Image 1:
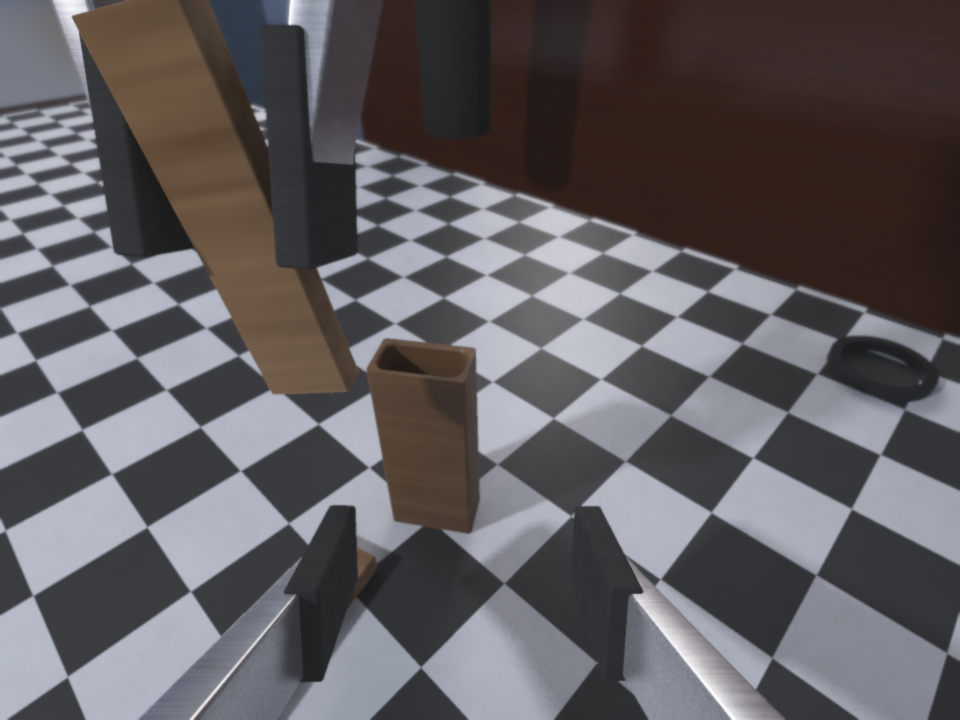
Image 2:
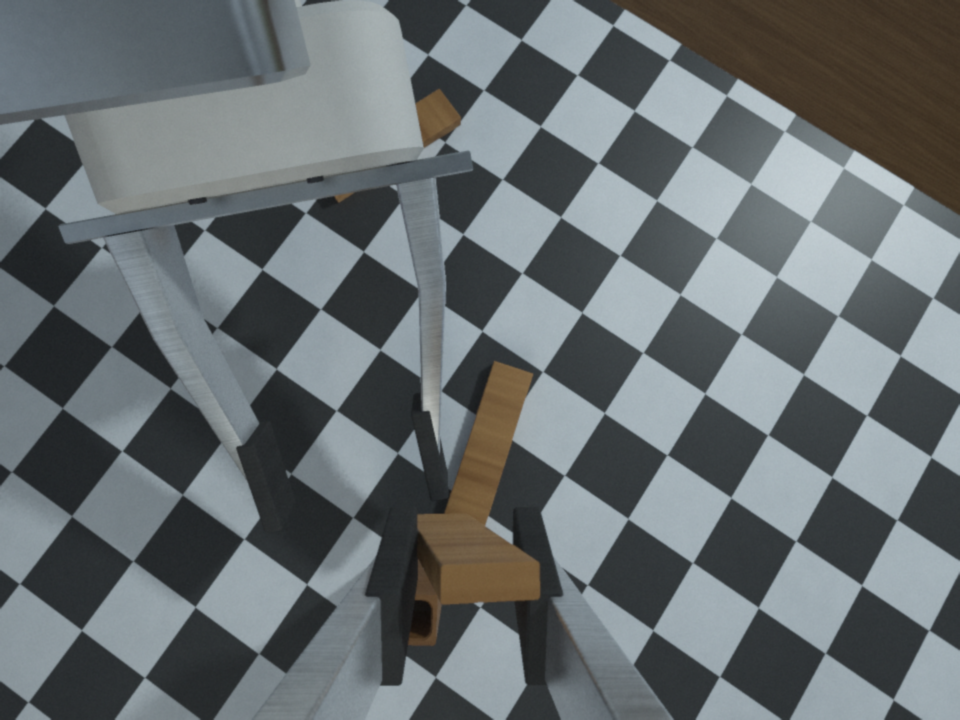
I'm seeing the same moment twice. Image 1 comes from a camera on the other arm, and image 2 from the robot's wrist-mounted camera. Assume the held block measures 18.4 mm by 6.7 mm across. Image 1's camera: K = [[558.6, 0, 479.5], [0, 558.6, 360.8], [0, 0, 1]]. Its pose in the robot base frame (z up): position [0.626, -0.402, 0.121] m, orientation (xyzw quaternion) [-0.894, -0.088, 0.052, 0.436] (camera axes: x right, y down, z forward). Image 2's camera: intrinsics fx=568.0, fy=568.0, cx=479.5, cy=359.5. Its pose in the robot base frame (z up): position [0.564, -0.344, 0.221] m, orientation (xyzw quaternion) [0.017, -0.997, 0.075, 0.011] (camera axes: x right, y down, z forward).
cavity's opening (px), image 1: [422, 359]
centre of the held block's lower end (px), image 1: [315, 383]
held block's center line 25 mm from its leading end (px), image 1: [267, 281]
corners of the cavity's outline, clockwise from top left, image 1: [388, 342], [468, 351], [459, 377], [373, 367]
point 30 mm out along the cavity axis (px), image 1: [412, 259]
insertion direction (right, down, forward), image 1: [0.02, 0.79, 0.61]
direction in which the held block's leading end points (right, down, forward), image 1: [0.20, 0.80, 0.57]
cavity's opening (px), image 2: [394, 619]
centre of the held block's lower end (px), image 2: [437, 525]
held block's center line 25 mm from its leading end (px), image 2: [450, 539]
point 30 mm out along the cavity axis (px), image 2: [380, 653]
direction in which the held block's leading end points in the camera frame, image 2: [-0.21, 0.14, 0.97]
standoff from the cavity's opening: 15 mm
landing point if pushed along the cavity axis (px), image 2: [440, 518]
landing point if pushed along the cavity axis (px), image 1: [329, 434]
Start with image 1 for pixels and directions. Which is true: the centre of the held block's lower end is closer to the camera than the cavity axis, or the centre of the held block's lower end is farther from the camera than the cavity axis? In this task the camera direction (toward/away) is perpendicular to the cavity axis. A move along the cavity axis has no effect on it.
closer
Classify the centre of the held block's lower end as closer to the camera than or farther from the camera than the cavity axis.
closer
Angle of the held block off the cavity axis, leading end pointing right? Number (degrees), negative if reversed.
9
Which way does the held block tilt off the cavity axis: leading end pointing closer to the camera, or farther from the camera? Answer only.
closer
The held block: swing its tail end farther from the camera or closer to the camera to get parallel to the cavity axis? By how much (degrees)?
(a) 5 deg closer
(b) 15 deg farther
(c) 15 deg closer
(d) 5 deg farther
a
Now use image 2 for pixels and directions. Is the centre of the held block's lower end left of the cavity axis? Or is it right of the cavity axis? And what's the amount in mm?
14 mm right
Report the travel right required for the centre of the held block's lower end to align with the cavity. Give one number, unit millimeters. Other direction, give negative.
-14
